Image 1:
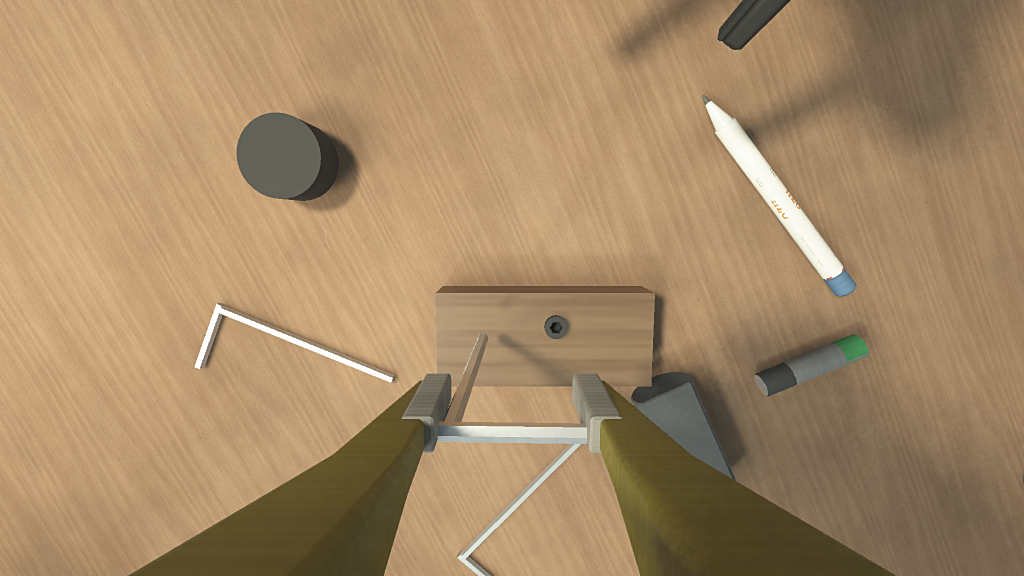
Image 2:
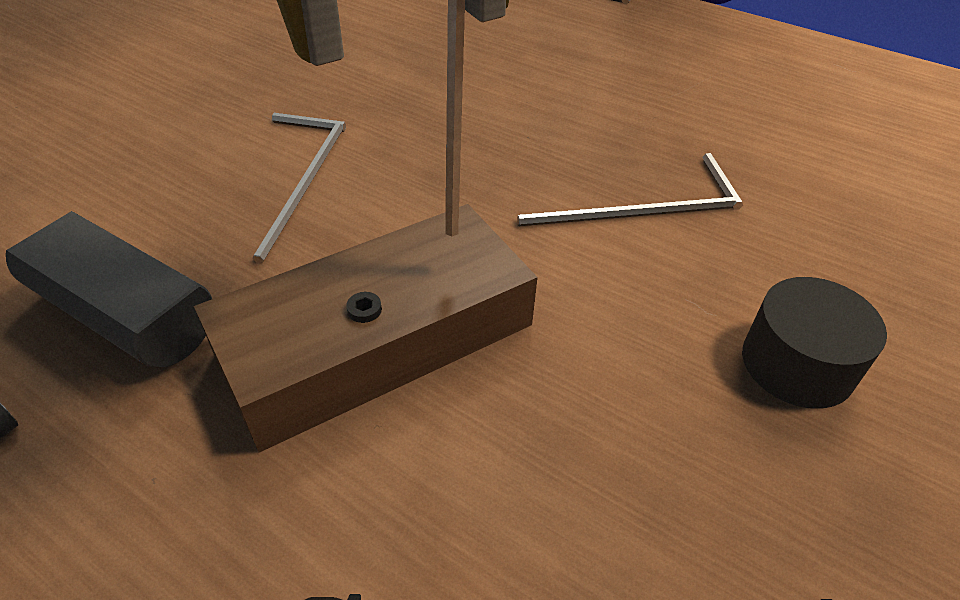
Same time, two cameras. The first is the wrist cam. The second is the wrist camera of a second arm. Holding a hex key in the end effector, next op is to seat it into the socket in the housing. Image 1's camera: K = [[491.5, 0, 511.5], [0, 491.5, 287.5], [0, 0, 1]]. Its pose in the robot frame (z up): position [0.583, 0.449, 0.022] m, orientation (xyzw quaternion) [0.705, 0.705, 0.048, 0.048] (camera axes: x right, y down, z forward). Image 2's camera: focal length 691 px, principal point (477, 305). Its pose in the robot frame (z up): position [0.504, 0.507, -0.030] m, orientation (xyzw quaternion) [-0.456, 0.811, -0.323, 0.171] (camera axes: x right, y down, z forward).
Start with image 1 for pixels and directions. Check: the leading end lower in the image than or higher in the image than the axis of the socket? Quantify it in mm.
Lower, 1.1 mm
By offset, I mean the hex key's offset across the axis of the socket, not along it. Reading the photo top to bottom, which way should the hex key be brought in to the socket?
Toward the top
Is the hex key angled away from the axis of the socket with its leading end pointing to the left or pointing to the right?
Right
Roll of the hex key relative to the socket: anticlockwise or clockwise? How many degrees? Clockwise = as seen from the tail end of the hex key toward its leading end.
0°
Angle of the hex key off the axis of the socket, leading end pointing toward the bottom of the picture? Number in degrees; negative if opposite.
0
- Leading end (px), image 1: (483, 337)
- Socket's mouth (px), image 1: (556, 327)
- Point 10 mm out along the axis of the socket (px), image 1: (558, 333)
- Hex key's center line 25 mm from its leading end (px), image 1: (476, 357)
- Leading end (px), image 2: (451, 232)
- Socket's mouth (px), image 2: (363, 303)
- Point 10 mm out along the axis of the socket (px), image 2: (359, 276)
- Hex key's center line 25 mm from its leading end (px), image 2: (453, 151)
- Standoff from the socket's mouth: 11.8 mm
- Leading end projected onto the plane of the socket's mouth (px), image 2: (452, 264)
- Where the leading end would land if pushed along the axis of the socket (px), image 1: (485, 330)
